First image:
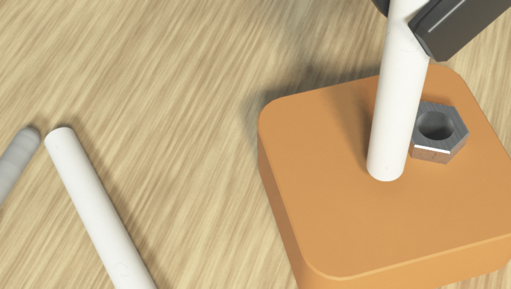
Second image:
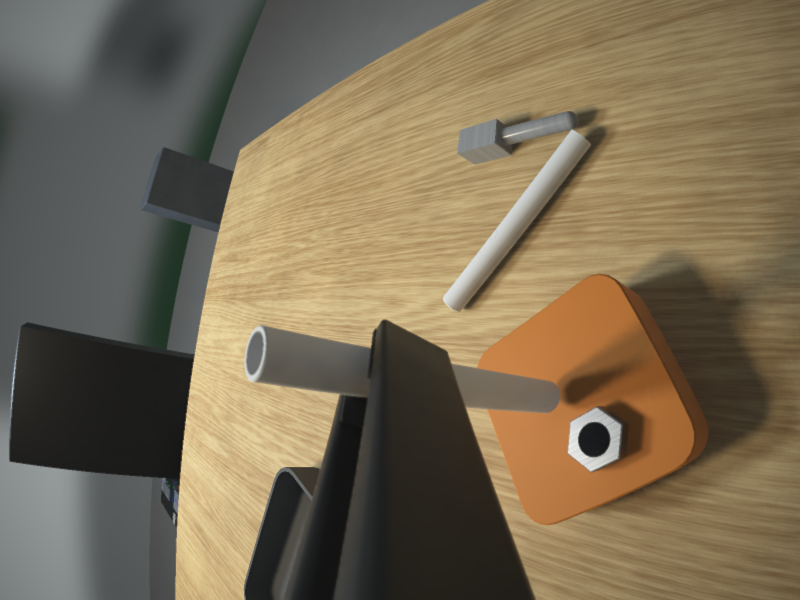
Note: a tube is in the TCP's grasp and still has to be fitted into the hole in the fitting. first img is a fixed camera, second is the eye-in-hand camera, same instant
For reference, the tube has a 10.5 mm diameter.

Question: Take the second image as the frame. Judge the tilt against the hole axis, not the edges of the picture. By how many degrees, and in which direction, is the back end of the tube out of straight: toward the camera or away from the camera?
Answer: 3°, away from the camera
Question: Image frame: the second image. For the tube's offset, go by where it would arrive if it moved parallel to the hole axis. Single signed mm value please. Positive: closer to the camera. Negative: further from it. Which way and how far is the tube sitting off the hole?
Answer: -17
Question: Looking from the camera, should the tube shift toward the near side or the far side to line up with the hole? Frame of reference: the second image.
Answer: Near side
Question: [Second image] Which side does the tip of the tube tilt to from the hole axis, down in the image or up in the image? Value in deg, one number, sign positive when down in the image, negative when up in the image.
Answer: 2
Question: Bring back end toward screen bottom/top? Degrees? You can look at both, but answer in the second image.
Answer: Toward screen bottom, 2°
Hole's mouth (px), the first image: [435, 125]
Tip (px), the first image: [385, 165]
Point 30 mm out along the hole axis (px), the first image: [457, 56]
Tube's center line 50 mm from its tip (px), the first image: [407, 49]
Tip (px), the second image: [545, 396]
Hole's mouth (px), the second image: [593, 439]
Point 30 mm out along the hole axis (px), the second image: [546, 445]
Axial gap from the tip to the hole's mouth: 0 mm
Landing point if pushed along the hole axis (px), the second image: [546, 396]
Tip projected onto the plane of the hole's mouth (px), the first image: [384, 166]
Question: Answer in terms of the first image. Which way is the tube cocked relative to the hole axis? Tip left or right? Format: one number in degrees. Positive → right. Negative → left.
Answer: 1
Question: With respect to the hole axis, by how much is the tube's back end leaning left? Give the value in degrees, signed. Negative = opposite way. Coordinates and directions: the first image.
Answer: 1
